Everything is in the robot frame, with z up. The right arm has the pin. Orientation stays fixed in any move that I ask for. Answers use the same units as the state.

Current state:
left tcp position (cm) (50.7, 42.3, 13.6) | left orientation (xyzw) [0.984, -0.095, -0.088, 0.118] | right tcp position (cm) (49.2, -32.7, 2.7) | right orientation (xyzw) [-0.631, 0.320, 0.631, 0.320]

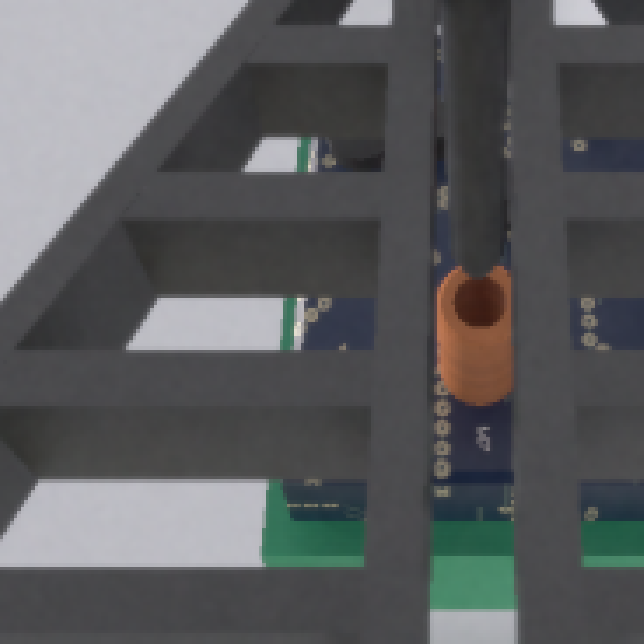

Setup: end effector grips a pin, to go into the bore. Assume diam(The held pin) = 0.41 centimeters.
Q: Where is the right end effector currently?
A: (49.2, -32.7, 2.7)

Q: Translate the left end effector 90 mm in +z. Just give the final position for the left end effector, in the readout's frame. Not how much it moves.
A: (50.7, 42.3, 22.6)
